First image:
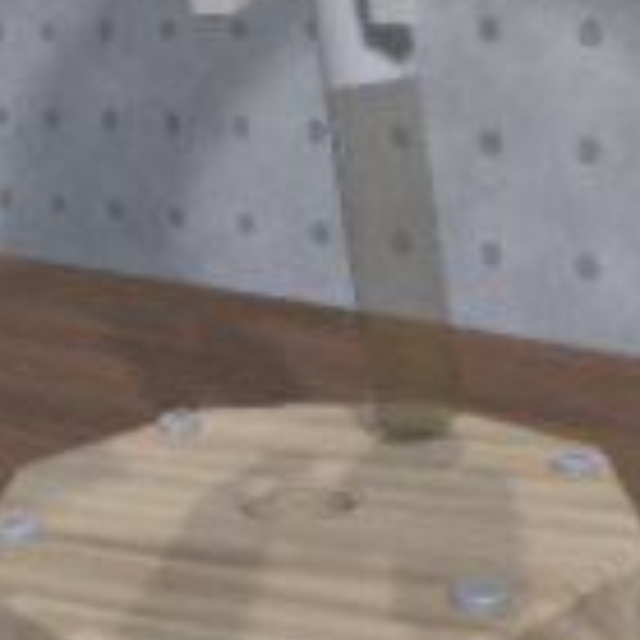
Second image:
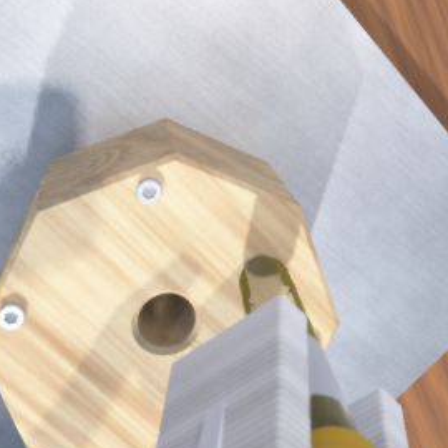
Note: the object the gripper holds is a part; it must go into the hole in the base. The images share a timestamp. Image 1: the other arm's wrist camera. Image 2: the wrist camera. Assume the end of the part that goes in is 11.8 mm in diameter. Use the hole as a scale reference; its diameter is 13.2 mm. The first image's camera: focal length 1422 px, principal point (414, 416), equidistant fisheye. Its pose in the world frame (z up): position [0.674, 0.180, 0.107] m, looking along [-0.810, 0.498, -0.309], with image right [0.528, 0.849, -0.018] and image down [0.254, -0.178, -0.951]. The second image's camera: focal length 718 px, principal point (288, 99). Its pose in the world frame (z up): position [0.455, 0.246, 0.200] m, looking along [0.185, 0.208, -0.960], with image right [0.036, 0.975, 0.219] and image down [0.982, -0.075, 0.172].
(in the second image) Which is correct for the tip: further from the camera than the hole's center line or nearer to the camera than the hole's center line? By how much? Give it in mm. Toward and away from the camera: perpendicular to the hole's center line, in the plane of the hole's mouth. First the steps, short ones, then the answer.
The second image: tip at (264, 280), hole at (167, 322)
The first image: tip at (419, 420), hole at (297, 496)
Let g be the gap along the axis, d the offset away from the second image's camera, and s the offset to the right in the second image
s ≈ 23.5 mm
In the second image it looks -5.4 mm out along the axis: 0.46 g + 0.88 d - 0.13 s = -5.4
In the first image it looks 9.0 mm out along the axis: 0.93 g - 0.29 d + 0.22 s = 9.0
Solving: g = 2.8 mm, d = -4.1 mm
Answer: Nearer, 4.1 mm
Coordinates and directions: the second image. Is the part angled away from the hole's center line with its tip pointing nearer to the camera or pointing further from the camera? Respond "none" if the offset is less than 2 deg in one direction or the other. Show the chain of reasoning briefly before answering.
If it were straight, the part would be seen about 26° from end-on
It's seen about 19° from end-on
Its tail end leans 26 - 19 = 7° nearer to the camera, so its tip points further from the camera
Answer: Further
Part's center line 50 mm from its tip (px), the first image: (363, 30)
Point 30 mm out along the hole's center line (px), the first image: (286, 244)
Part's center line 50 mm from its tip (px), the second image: (296, 383)
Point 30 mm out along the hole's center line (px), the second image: (176, 398)
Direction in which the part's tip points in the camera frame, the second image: [-0.14, -0.08, 0.99]
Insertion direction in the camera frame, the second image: [-0.22, -0.17, 0.96]
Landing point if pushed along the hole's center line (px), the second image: (262, 275)
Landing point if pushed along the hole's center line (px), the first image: (419, 441)
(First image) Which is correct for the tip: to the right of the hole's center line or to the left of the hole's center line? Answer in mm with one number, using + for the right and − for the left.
15.3
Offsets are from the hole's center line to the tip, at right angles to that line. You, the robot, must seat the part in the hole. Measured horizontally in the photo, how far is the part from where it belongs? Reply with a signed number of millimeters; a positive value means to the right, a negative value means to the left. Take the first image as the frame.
+15.3 mm
